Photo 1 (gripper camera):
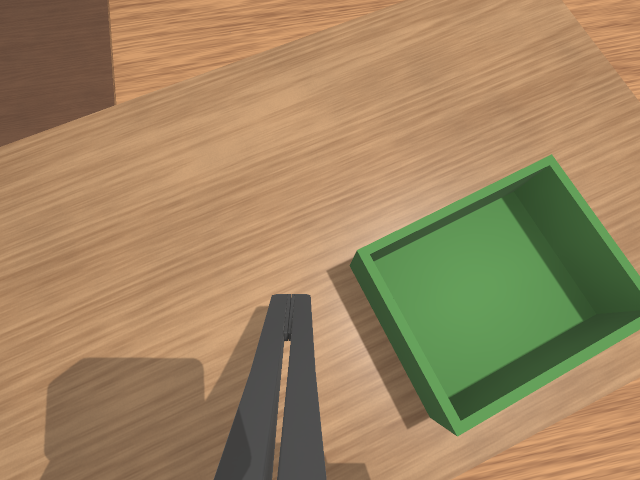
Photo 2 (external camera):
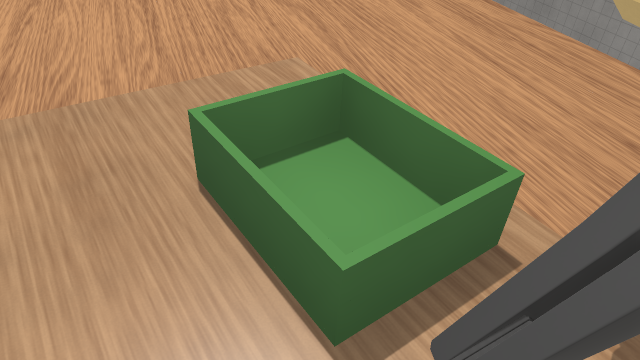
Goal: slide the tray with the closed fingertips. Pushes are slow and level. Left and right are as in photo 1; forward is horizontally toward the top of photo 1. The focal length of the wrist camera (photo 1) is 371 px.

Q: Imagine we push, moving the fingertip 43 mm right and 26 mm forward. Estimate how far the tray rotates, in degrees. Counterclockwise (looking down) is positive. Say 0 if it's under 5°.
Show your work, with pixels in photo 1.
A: The push goes from (291, 297) to (388, 238).
In photo 1, it goes mostly right.
The center of mass is at (485, 288). Projected to the push's height, it's at (499, 284).
The push's line passes above the center of mass.
Pushing right, above the center of mass, turns it clockwise.
Answer: -14

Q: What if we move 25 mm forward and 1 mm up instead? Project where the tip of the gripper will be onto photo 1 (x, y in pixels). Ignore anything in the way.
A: (293, 240)

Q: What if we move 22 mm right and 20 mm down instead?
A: (340, 302)

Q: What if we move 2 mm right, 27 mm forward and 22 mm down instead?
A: (299, 249)

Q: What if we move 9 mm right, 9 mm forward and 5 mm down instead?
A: (312, 277)

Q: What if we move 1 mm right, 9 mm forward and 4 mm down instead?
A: (295, 277)
